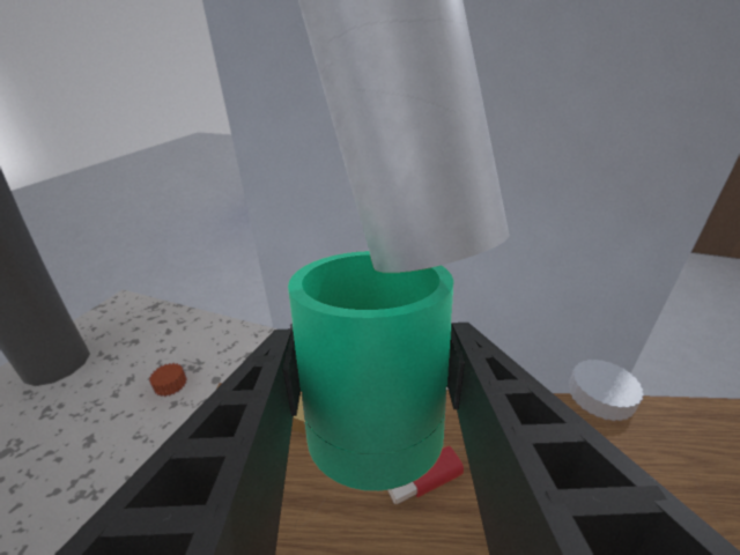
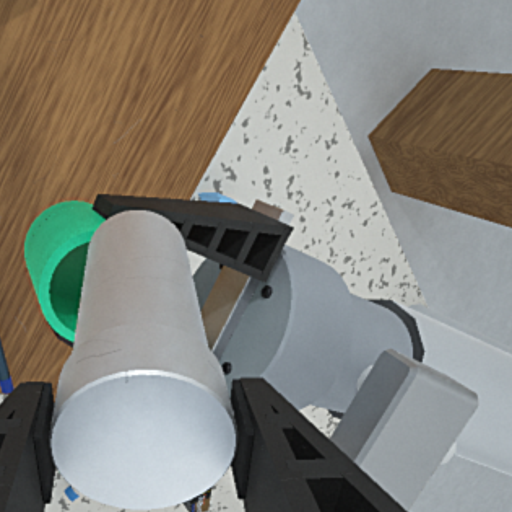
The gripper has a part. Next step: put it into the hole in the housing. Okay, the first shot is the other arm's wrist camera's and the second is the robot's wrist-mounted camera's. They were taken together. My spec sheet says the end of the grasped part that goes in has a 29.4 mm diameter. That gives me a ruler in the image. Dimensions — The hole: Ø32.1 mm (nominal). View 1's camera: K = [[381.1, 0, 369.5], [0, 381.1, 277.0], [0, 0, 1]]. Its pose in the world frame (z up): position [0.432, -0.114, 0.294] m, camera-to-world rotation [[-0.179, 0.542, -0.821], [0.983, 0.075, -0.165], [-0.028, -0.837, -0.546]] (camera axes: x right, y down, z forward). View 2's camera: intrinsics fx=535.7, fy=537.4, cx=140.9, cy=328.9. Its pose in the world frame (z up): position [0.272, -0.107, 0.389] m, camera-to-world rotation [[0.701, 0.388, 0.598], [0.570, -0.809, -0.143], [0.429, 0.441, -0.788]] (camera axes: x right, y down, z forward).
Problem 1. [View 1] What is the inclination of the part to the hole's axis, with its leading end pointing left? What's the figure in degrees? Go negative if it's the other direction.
-15
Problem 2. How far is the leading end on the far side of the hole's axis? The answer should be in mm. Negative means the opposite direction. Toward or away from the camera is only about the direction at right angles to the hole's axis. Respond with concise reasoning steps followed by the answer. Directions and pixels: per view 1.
View 1: leading end at (438, 249), hole at (370, 277)
View 2: leading end at (137, 257), hole at (100, 290)
Let g be the gap along the axis, d the offset away from view 1's camera, and s the offset to the right in view 1
s ≈ 15.3 mm
In view 1 it looks 5.7 mm out along the axis: 0.92 g + 0.39 d - 0.04 s = 5.7
In view 2 it looks -2.0 mm out along the axis: 0.39 g - 0.8 d - 0.44 s = -2.0
Solving: g = 7.8 mm, d = -2.1 mm
Final answer: -2.1
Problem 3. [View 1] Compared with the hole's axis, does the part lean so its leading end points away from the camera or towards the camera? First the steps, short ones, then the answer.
If it were straight, the part would be seen about 71° from end-on
It's seen about 79° from end-on
Its back end leans 79 - 71 = 8° away from the camera, so its leading end points towards the camera
Final answer: towards
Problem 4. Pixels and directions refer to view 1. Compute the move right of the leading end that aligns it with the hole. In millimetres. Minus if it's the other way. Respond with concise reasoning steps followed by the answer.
Leading end at (438, 249), hole at (370, 277)
Gap along the axis ≈ 7.7 mm
Pushed straight in, it lands at (437, 282)
Its miss has a component of 66.6 px right
Scale that way ≈ 4.36 px/mm
Offset = 66.6 / 4.36 = 15.3 mm
Final answer: -15.3
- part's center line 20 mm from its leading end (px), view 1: (416, 157)
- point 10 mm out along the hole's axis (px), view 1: (369, 236)
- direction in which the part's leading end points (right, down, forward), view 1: [0.27, 0.94, 0.22]
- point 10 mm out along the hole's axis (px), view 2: (107, 301)
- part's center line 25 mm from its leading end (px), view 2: (138, 298)
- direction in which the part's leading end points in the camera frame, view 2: [-0.02, -0.54, 0.84]
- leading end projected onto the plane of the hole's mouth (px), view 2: (130, 250)
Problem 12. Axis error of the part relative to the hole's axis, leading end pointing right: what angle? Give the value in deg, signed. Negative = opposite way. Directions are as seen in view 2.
15
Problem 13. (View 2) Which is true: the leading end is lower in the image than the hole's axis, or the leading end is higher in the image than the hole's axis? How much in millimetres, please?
11.9 mm higher
